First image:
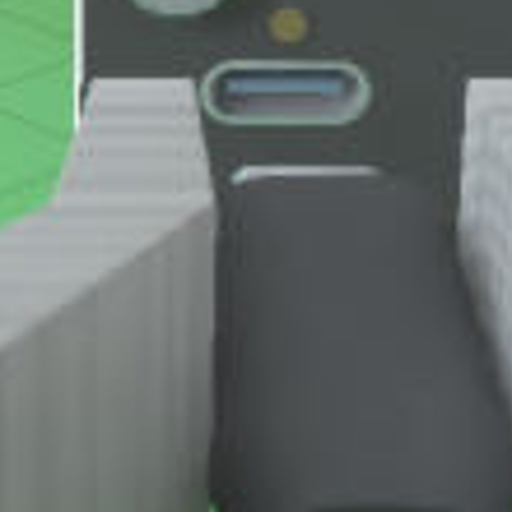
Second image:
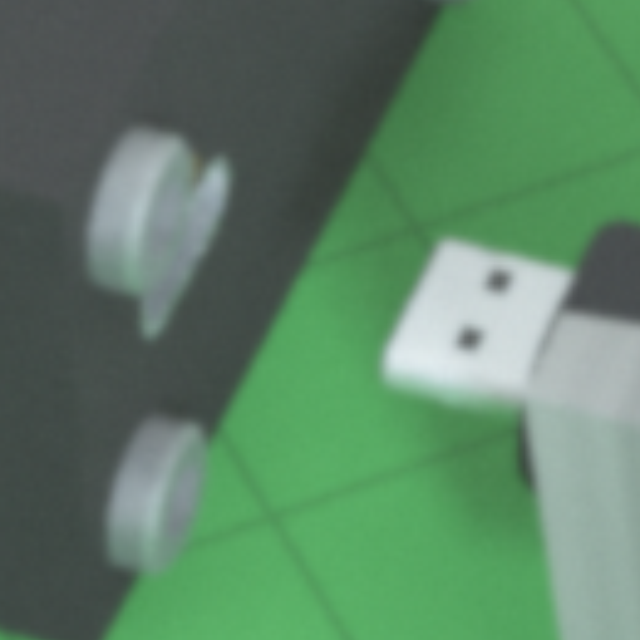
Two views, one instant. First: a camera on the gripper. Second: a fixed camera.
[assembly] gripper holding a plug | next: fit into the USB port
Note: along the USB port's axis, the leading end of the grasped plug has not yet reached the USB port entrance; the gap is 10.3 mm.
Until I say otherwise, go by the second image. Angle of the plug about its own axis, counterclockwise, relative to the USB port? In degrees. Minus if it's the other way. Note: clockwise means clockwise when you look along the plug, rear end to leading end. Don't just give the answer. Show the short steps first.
Across its leading end, its midline runs from (379,376) to (444,246)
Matched to the USB port, that would run from (379,376) to (444,246)
So it's rolled about 0°
Final answer: 0

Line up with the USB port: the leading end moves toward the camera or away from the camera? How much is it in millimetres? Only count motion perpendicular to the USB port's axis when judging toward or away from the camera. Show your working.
The second image: leading end at (412,310), USB port at (185,246)
The first image: leading end at (307,183), USB port at (285,92)
Let g be the gap along the axis, d the offset away from the second image's camera, and s the offset downward in the second image
s ≈ 0.2 mm
In the second image it looks 10.2 mm out along the axis: 0.96 g + 0.28 d = 10.2
In the first image it looks 5.1 mm out along the axis: 0.41 g + 0.79 d + 0.47 s = 5.1
Solving: g = 10.3 mm, d = 1.0 mm
Final answer: Toward, 1.0 mm

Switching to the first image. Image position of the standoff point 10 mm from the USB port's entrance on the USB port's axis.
(296,165)

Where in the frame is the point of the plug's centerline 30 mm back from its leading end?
(364,486)

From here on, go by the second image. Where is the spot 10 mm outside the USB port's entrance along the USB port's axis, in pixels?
(399,303)

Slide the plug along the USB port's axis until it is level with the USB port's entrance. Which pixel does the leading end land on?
(191,251)

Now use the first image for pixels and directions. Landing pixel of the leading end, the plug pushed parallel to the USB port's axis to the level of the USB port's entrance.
(295,107)
